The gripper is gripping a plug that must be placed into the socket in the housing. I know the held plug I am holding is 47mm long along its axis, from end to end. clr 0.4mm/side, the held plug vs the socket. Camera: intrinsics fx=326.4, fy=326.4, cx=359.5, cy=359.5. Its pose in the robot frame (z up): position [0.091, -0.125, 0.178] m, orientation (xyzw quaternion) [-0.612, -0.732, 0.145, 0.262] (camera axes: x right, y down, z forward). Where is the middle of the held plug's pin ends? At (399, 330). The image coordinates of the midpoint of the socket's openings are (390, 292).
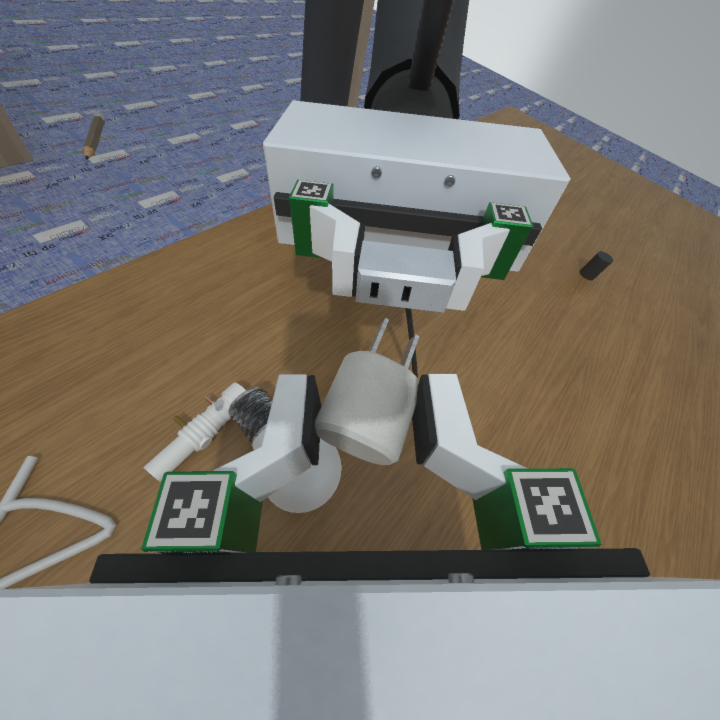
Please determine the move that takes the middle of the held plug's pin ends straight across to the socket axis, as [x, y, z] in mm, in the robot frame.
[-0.1, -4.9, 1.8]
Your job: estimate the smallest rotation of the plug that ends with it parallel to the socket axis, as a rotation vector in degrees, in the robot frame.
[-1, -11, 13]
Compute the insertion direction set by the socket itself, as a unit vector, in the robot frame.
[-1.00, 0.00, -0.04]
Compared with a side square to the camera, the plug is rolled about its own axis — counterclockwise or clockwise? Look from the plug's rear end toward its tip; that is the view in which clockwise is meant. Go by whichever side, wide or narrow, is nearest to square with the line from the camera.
Clockwise
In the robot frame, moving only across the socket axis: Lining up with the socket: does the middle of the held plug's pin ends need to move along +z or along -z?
+z
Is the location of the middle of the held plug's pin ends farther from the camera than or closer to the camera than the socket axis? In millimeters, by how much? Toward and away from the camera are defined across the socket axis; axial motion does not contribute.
3.0 mm farther
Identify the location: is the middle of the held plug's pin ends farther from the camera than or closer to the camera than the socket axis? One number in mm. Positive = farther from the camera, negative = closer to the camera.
3.0
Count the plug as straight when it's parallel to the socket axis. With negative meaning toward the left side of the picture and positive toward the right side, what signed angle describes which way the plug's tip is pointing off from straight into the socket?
+15°
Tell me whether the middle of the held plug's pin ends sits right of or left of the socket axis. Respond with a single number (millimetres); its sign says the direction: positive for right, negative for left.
4.2
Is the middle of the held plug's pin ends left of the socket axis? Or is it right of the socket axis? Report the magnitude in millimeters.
4.2 mm right
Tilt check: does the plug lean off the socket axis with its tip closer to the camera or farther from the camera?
Closer
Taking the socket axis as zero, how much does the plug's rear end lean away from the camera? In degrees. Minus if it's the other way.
7
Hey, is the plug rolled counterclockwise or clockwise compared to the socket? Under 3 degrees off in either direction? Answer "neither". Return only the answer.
Clockwise
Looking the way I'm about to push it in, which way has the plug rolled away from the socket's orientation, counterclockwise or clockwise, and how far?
Clockwise, 17°.
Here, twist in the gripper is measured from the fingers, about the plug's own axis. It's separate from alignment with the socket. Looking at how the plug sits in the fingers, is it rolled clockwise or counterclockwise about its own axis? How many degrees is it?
19 degrees clockwise
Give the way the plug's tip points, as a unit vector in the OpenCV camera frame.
[0.36, -0.82, 0.45]
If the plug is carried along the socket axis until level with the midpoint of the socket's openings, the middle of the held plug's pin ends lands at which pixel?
(400, 298)
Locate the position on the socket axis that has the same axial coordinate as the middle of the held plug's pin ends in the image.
(388, 324)
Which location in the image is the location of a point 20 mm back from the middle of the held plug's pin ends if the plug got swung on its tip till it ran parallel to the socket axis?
(397, 374)
